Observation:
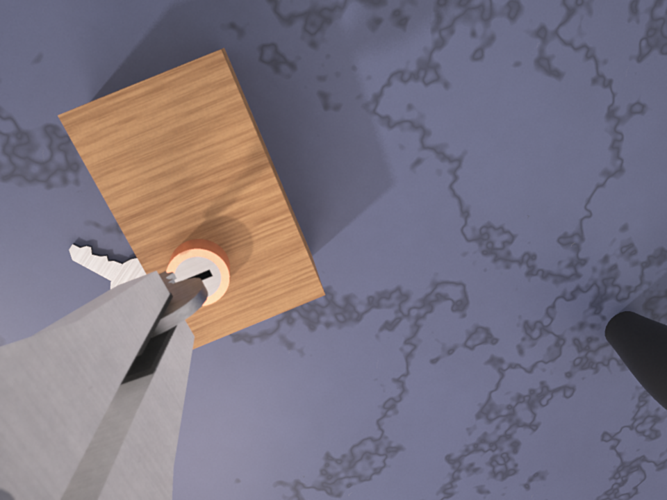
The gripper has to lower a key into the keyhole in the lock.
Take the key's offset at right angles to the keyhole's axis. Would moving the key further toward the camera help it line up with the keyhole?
No
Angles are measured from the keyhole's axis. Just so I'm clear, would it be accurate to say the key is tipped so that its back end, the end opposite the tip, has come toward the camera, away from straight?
Yes
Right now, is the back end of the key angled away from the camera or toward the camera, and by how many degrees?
Toward the camera, 8 degrees
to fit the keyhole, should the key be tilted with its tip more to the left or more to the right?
right
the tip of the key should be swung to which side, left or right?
right
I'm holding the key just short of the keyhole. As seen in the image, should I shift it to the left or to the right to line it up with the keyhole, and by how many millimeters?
To the right, 10.2 mm
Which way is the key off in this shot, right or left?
It's off to the left.
